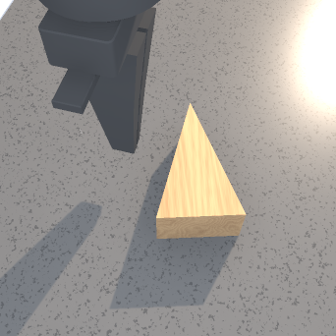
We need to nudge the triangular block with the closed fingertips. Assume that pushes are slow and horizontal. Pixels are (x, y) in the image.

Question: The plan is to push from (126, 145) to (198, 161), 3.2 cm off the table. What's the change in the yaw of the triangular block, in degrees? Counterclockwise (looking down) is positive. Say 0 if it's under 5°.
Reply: -21
